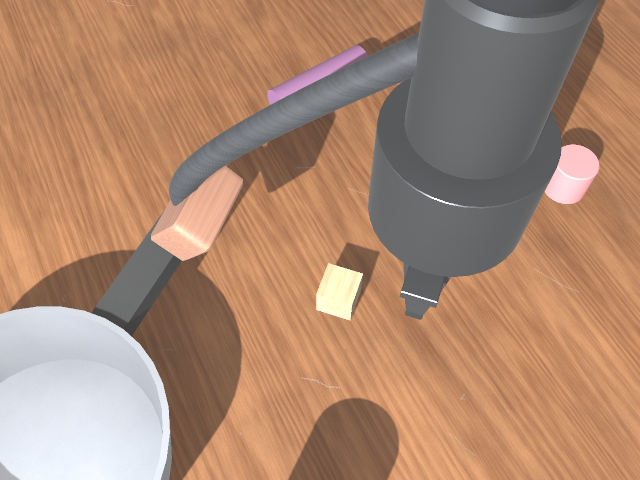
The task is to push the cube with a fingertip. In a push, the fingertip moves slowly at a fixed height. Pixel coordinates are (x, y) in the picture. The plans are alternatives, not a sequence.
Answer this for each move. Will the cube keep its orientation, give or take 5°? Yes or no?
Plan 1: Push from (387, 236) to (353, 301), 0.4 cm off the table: No
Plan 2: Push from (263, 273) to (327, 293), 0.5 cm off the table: Yes
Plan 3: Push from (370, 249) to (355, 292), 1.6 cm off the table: No
